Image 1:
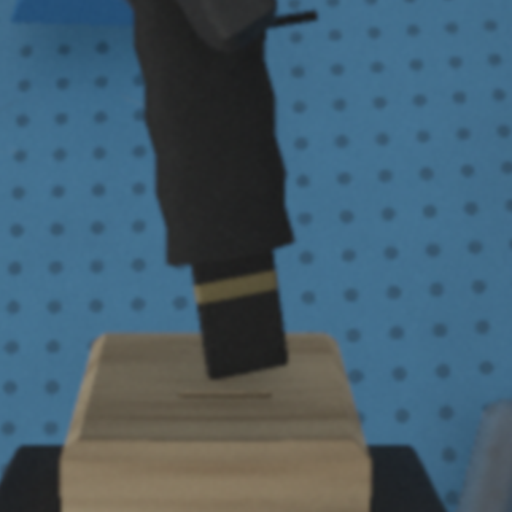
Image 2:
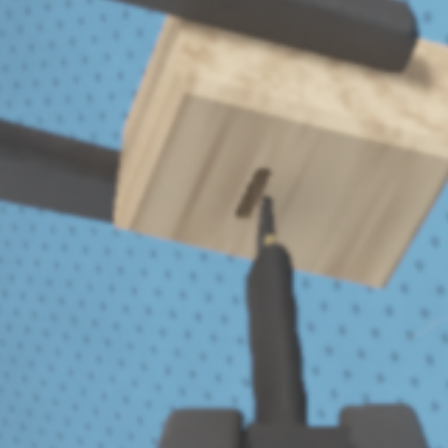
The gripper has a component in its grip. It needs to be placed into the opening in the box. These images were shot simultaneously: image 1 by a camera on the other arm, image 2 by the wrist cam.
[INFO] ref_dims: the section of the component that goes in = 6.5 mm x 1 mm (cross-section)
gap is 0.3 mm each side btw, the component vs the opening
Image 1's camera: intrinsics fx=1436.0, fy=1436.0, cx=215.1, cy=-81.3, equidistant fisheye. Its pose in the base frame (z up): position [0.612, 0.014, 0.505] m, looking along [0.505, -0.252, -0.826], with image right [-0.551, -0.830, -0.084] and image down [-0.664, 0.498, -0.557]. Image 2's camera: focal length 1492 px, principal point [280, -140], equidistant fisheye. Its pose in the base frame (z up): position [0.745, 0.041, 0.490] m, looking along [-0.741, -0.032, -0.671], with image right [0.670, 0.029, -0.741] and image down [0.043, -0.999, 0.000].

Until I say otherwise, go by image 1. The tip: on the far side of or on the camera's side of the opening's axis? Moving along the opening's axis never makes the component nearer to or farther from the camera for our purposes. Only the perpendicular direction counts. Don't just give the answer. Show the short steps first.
Image 1: tip at [248, 371], opening at [224, 394]
Image 2: tip at [263, 220], opening at [253, 194]
Let g be the gap along the axis, d the offset away from image 1's camera, and s the offset to the right in image 1
s ≈ 1.8 mm
In image 1 it looks 1.8 mm out along the axis: 0.94 g + 0.33 d = 1.8
In image 2 it looks 1.0 mm across the axis (right is positive): 0.94 d - 0.33 s = 1.0
Solving: g = 1.3 mm, d = 1.7 mm
=> far side

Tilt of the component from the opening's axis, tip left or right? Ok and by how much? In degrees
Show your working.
Tip at [248, 371]
20 mm back along its center line: [212, 120]
If it were straight, that would be at [249, 117]
The difference has a component of 37.3 px left
At about 13.34 px/mm, that's 37.3 / 13.34 = 2.8 mm
Its tail end leans asin(2.8 / 20) = 8° that way, so its tip points right
=> right, 8°

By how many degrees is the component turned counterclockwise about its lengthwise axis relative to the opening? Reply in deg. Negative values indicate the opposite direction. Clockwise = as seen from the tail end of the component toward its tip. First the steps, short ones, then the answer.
Across its tip, its midline runs from [208, 379] to [288, 363]
Matched to the opening, that would run from [207, 377] to [289, 365]
So it's rolled about 12° counterclockwise
=> +12
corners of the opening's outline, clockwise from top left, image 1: [178, 391], [270, 391], [271, 398], [178, 398]
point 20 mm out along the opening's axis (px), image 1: [225, 138]
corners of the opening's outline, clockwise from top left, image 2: [257, 167], [273, 171], [250, 220], [234, 216]
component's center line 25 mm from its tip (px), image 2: [279, 402]
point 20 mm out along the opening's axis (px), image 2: [253, 354]
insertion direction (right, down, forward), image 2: [-0.01, -0.52, 0.85]
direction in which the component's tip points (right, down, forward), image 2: [-0.06, -0.41, 0.91]
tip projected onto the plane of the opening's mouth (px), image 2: [263, 211]
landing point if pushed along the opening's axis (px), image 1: [248, 387]
